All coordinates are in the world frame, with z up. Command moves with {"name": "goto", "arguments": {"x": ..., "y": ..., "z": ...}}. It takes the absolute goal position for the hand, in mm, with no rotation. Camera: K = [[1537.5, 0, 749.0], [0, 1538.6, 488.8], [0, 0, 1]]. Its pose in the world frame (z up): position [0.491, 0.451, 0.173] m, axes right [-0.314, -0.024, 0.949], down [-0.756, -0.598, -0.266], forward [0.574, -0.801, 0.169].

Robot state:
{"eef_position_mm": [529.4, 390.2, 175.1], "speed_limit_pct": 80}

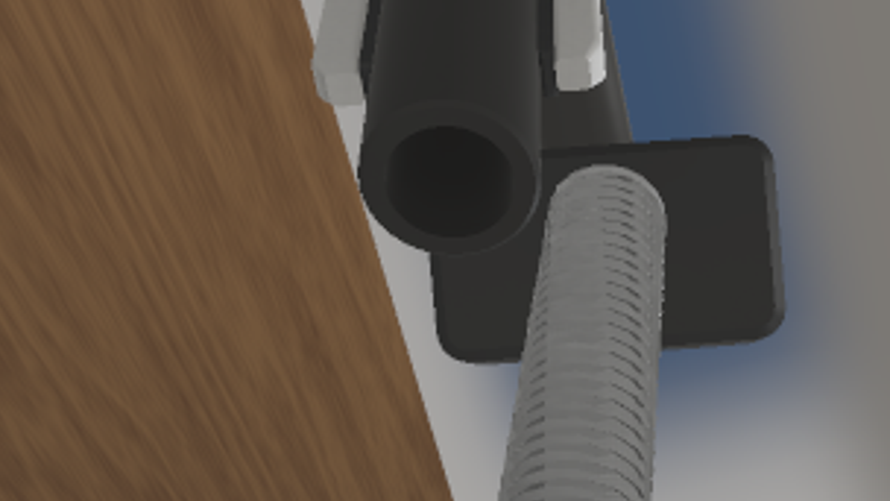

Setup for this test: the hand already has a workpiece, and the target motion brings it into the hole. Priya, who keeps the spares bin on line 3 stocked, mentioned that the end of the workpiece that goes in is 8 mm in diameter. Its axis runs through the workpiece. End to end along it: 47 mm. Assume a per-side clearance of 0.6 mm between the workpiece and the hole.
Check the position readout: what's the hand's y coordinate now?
390.2 mm

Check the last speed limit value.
80%

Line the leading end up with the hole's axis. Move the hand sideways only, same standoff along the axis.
{"name": "goto", "arguments": {"x": 531.4, "y": 388.4, "z": 164.2}}

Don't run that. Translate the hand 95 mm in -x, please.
{"name": "goto", "arguments": {"x": 434.4, "y": 390.2, "z": 175.1}}
